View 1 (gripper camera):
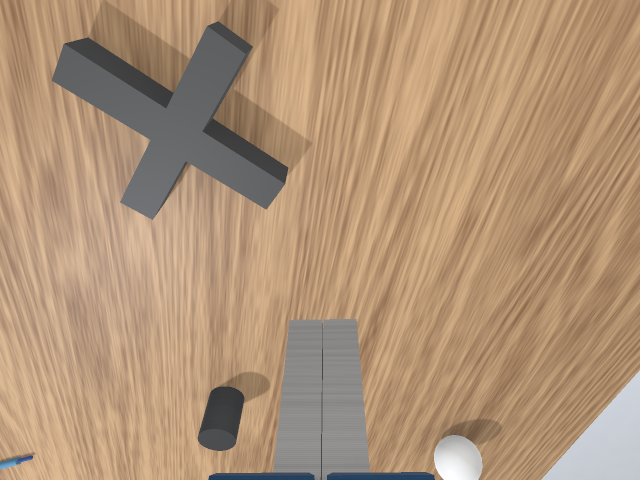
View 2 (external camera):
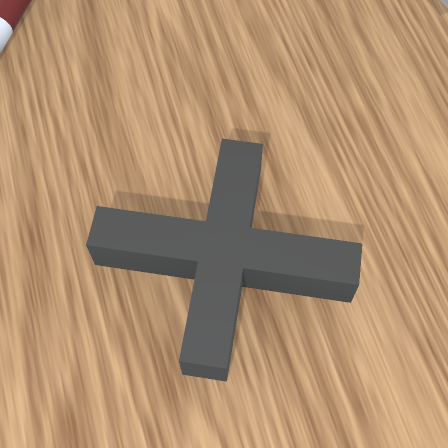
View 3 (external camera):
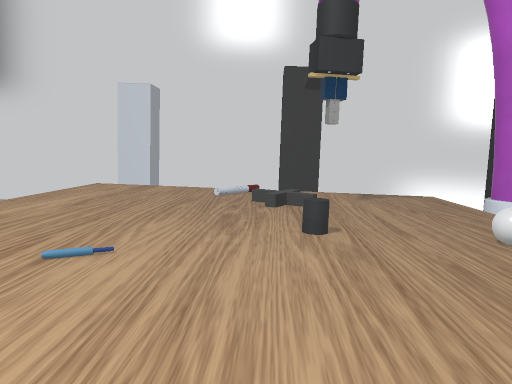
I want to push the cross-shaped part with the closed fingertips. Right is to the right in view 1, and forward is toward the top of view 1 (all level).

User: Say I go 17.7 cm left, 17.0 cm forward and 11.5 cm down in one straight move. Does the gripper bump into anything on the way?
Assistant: No.
